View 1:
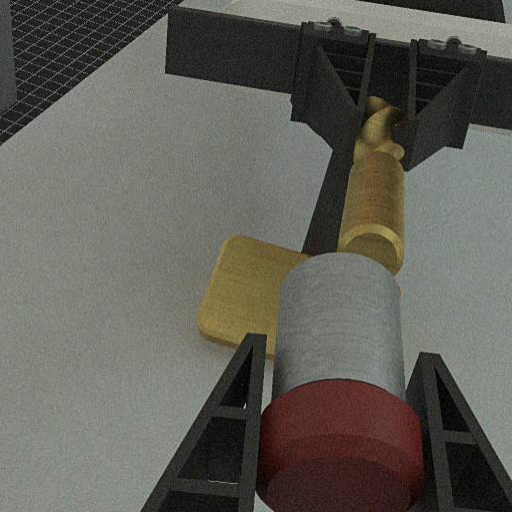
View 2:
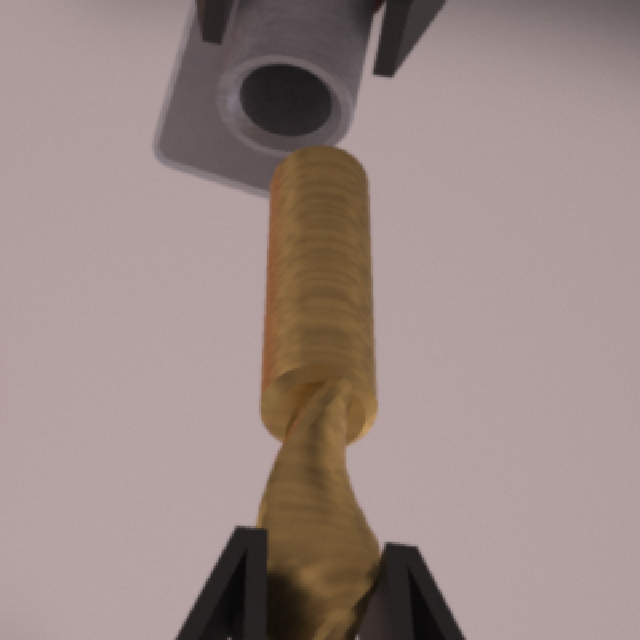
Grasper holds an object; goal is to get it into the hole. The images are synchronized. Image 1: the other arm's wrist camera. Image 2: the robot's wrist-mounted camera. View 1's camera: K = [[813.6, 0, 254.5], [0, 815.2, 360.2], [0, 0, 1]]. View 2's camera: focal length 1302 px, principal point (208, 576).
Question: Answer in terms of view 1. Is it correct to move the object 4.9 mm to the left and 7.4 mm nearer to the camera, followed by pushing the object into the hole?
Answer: Not yet. Swing the object's rear end 3° to the left and 17° nearer to the camera, pivoting on its leading end. Then make that move, and slide it straight in.
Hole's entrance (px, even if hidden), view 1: (338, 296)
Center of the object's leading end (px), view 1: (369, 258)
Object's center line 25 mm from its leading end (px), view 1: (374, 201)
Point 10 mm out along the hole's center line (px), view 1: (338, 250)
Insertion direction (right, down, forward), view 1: [-0.07, 0.75, -0.66]
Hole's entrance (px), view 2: (283, 109)
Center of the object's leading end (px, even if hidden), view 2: (319, 183)
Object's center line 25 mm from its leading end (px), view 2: (318, 322)
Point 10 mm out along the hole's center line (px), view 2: (269, 170)
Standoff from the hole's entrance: 16.3 mm
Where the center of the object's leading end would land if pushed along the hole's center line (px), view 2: (341, 79)
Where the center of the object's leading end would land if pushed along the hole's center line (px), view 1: (372, 330)
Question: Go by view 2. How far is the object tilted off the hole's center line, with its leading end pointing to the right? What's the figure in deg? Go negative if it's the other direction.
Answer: -6
